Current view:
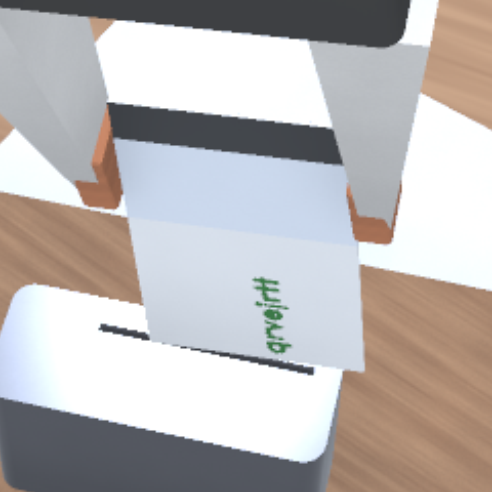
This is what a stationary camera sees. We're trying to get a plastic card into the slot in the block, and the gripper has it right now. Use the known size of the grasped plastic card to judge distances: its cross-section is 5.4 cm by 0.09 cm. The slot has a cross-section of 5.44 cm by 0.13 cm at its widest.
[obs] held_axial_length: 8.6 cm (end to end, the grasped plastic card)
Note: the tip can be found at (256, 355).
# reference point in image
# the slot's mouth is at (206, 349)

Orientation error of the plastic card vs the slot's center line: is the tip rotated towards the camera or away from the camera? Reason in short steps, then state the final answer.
Tip at (256, 355)
50 mm back along its center line: (240, 223)
If it were straight, that would be at (261, 245)
The difference has a component of 22.7 px away from the camera
At about 3.71 px/mm, that's 22.7 / 3.71 = 6.1 mm
Its back end leans asin(6.1 / 50) = 7° that way, so its tip points towards the camera
So: towards
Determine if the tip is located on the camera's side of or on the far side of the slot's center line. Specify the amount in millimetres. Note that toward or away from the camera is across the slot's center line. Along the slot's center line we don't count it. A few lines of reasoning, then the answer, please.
Tip at (256, 355), slot at (206, 349)
Gap along the axis ≈ 7.5 mm
Pushed straight in, it lands at (255, 370)
Its miss has a component of 20.4 px towards the camera
Scale that way ≈ 3.51 px/mm
Offset = 20.4 / 3.51 = 5.8 mm
So: camera's side, 5.8 mm
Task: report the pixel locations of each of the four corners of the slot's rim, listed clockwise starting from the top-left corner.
(106, 325), (308, 368), (307, 372), (104, 330)
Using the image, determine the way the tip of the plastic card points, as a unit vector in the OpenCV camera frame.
[0.08, 0.69, 0.72]
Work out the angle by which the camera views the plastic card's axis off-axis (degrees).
37 deg
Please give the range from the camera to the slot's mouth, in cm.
48.9 cm
